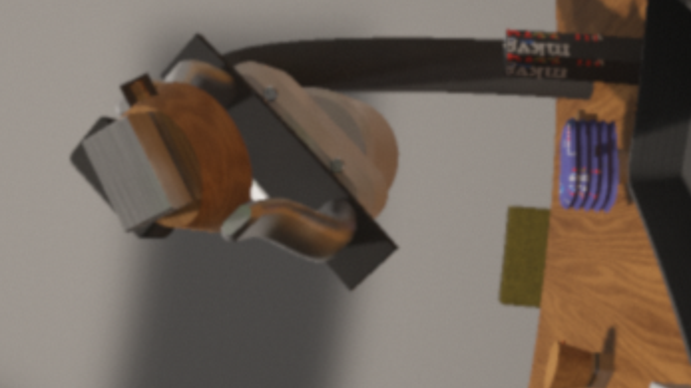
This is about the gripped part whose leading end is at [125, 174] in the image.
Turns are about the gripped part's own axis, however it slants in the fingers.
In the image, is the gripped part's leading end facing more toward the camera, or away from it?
Toward
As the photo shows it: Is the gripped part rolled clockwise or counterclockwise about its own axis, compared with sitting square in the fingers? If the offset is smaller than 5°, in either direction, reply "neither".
Clockwise
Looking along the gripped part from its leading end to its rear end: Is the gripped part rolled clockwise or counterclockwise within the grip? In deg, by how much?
Clockwise, 17.7°
